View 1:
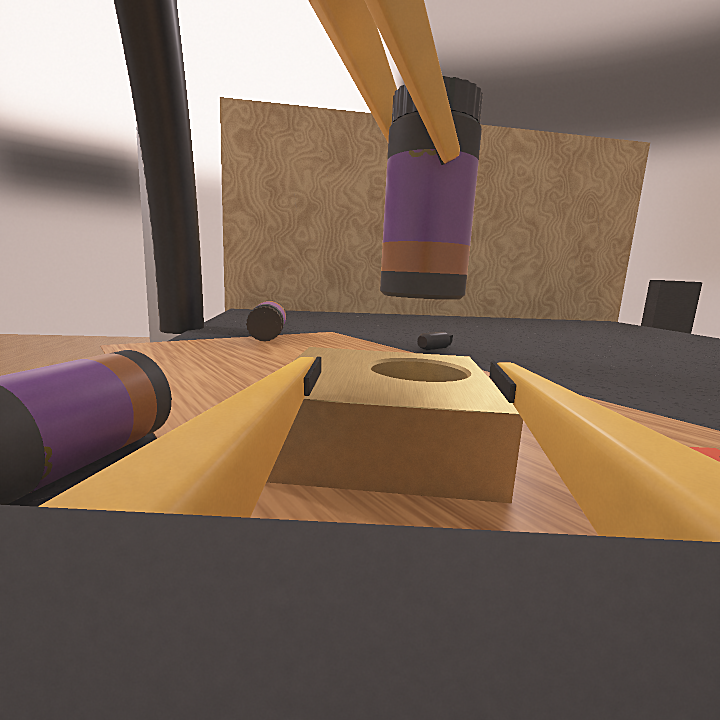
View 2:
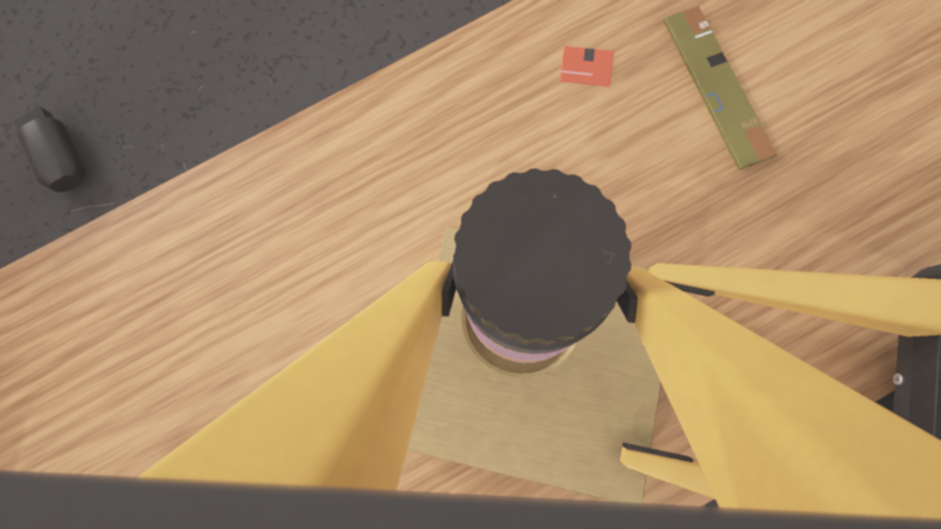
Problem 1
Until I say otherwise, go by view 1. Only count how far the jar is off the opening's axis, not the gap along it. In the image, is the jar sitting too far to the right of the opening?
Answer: No
